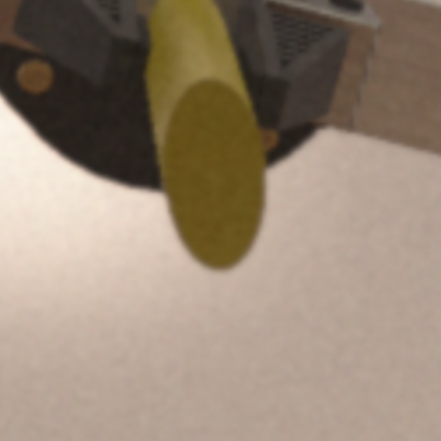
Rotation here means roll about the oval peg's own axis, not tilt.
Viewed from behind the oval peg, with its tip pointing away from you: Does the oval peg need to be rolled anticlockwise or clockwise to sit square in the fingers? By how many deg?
19.4° anticlockwise
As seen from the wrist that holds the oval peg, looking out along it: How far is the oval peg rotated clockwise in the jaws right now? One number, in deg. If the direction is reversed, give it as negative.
+19.4
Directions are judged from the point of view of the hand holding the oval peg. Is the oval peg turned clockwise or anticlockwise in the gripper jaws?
Clockwise
